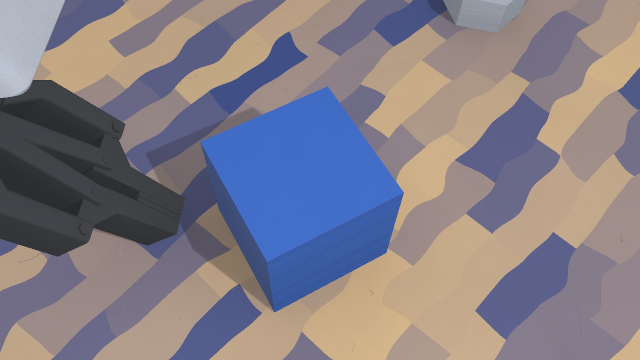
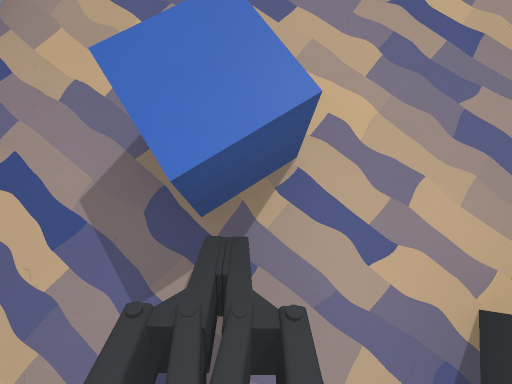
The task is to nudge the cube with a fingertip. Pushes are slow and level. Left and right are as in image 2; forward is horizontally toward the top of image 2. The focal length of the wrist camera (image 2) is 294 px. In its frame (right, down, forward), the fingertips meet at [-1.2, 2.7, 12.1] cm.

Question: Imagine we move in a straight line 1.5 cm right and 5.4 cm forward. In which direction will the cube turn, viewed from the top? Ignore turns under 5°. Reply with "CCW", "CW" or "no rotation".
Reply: CCW

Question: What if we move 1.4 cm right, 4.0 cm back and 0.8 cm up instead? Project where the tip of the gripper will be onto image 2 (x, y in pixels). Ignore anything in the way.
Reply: [261, 371]
